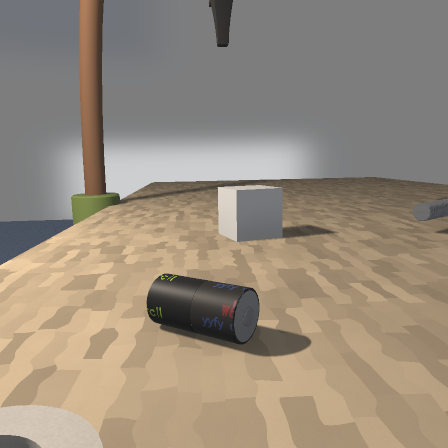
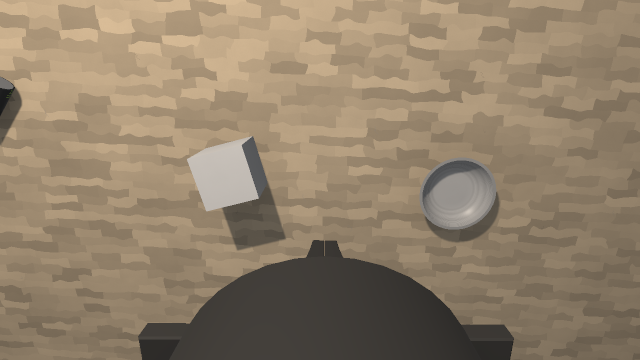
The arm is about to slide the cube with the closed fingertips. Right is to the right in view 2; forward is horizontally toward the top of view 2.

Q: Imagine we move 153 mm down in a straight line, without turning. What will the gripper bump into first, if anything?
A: Nothing
